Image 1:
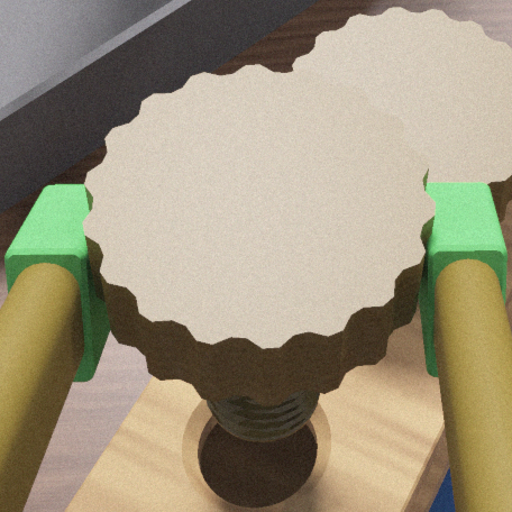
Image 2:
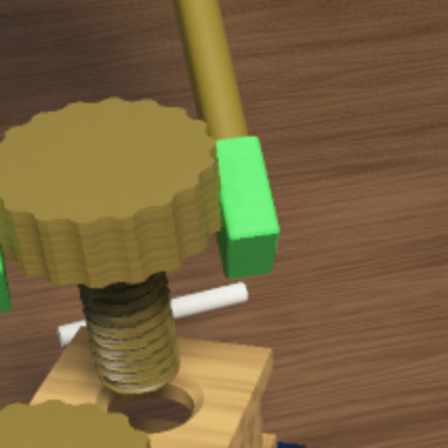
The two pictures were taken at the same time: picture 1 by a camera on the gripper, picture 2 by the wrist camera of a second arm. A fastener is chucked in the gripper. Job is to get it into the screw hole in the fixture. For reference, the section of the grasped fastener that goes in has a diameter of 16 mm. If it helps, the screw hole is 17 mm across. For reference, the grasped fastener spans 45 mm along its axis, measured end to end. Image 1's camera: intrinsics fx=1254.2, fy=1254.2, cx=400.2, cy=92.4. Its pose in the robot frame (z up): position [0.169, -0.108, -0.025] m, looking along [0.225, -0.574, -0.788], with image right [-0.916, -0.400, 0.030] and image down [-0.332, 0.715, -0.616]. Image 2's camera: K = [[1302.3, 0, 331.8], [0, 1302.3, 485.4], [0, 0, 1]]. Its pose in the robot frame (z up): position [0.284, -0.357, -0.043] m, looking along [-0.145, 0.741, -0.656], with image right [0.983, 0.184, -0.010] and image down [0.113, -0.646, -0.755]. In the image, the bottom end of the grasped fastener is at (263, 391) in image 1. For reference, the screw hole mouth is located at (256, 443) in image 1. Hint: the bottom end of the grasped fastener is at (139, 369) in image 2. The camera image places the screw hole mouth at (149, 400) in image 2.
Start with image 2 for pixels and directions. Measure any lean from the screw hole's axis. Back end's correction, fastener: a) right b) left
a
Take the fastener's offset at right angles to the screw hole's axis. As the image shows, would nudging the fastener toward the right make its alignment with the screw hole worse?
No
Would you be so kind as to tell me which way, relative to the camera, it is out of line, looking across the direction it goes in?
Toward the camera
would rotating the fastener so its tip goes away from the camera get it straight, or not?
no
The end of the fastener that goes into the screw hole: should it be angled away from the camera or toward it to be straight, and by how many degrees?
Toward the camera, 4°
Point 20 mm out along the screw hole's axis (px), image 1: (247, 381)
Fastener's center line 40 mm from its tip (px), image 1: (261, 219)
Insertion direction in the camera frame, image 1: [-0.03, 0.62, 0.79]
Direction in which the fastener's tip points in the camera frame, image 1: [-0.08, 0.66, 0.75]
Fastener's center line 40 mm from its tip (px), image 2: (103, 182)
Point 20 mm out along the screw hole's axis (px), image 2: (138, 313)
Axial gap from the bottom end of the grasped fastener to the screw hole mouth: 10 mm
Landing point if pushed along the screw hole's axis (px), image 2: (144, 411)
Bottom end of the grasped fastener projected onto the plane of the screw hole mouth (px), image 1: (267, 421)
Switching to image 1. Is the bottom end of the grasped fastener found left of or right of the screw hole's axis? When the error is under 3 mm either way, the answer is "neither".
neither
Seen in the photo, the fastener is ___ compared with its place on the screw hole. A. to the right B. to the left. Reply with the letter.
A
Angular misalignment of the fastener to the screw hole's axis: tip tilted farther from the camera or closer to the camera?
Closer
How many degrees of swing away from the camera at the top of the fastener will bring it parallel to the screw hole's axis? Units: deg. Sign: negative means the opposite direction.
-3
